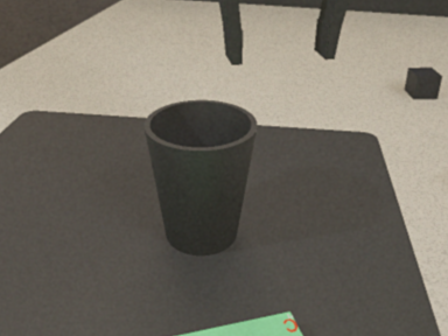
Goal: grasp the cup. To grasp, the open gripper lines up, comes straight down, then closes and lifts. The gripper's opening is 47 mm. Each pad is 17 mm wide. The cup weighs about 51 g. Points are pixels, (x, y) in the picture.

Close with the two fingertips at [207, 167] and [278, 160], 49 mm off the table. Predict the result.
It's held firmly, and lifts cleanly.
